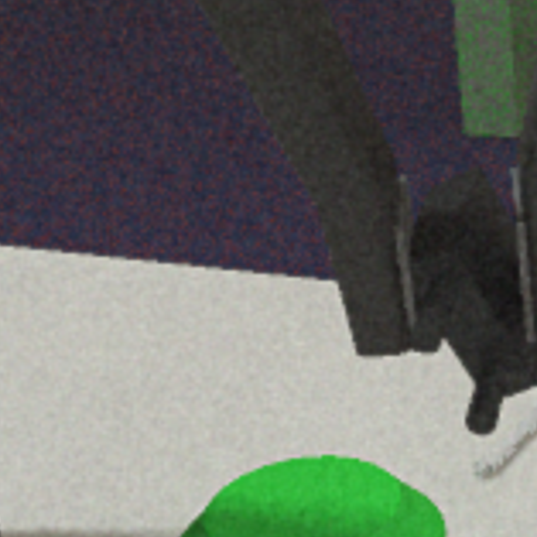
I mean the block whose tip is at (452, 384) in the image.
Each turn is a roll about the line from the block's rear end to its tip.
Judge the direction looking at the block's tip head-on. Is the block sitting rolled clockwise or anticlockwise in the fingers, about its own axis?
Anticlockwise
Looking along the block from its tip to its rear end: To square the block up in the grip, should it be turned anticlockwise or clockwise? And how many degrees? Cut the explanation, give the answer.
Clockwise, 24.2°
